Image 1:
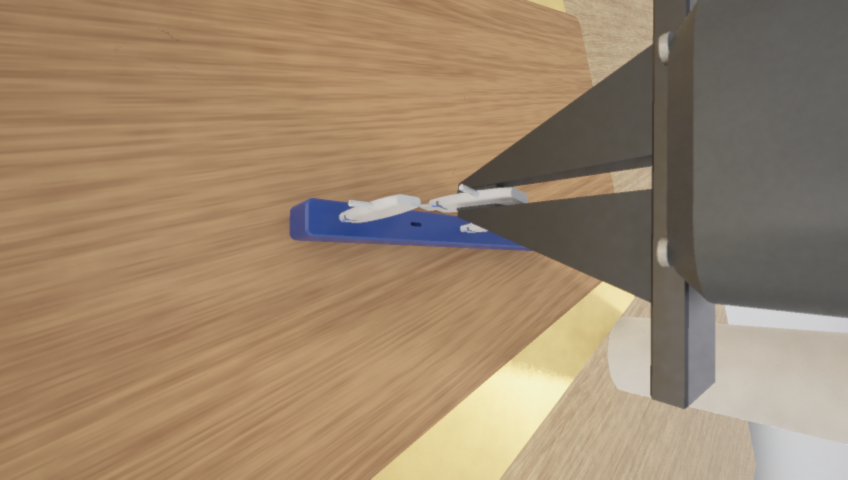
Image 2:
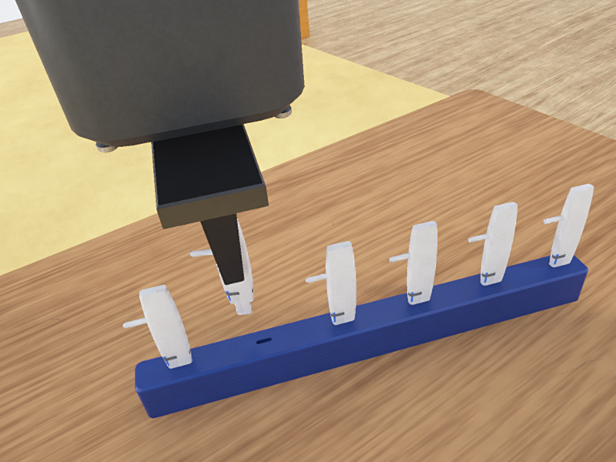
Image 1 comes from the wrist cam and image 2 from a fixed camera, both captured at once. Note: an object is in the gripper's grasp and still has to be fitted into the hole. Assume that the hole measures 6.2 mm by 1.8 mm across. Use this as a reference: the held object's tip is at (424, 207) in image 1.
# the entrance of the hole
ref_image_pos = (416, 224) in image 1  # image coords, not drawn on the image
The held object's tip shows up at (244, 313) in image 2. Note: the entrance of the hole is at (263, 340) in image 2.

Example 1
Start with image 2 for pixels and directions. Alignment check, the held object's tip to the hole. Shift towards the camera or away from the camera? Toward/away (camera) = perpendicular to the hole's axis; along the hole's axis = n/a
towards
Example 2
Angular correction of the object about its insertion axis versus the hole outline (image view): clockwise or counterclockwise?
counterclockwise
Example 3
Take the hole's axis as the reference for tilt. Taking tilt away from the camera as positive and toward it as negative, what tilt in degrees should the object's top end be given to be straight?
+5°
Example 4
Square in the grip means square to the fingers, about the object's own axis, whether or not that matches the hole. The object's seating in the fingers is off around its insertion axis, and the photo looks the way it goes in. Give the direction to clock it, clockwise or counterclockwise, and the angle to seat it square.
counterclockwise, 10°
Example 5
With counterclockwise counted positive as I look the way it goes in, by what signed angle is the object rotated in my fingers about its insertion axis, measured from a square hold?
-10°
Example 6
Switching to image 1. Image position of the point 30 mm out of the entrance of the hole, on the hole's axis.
(464, 214)
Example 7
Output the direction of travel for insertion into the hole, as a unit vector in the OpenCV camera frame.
[-0.63, 0.09, 0.77]
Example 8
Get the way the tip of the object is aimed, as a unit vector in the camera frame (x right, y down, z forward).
[-0.63, 0.01, 0.78]
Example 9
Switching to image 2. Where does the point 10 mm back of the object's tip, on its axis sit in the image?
(240, 295)
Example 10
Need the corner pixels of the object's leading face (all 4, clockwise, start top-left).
(237, 312), (252, 310), (252, 313), (237, 315)
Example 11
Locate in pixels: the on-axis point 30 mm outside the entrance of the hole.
(252, 285)
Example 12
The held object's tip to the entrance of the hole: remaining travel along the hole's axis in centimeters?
1.22 cm
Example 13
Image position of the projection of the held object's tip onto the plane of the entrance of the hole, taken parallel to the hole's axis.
(249, 334)
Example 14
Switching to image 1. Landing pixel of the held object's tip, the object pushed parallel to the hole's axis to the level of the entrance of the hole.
(407, 212)
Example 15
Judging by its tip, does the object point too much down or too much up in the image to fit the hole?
up
